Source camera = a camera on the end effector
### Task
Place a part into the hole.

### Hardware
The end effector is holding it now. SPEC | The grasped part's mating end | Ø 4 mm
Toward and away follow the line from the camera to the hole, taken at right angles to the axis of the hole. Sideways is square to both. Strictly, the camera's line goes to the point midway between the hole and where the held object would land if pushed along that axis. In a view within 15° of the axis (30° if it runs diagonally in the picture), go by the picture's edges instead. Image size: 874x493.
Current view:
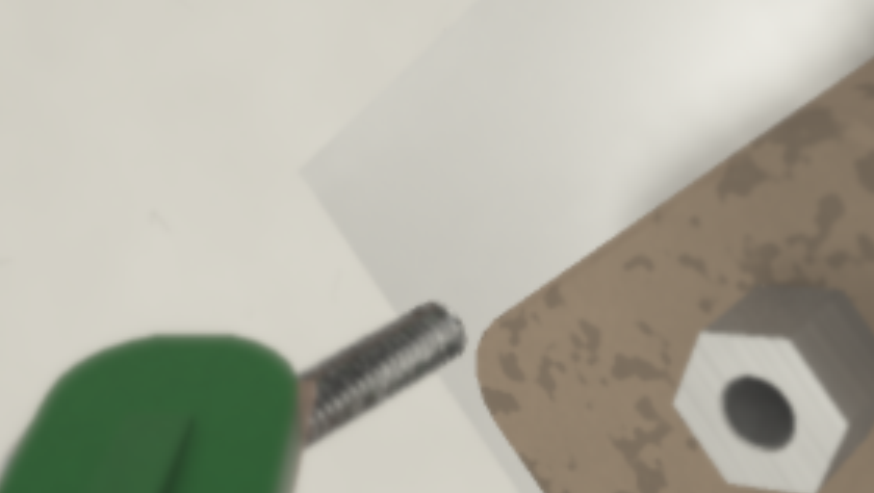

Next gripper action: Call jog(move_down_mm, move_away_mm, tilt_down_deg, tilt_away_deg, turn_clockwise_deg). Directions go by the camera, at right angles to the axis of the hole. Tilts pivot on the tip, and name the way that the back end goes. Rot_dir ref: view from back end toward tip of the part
jog(15.4, -8.3, 3, 0, 0)
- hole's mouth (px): (757, 414)
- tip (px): (442, 329)
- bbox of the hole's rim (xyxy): [722, 378, 793, 449]
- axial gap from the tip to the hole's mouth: 7.9 mm
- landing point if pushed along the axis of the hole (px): (519, 277)
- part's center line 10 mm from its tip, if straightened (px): (330, 404)
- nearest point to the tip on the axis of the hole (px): (689, 479)
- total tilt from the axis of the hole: 3°
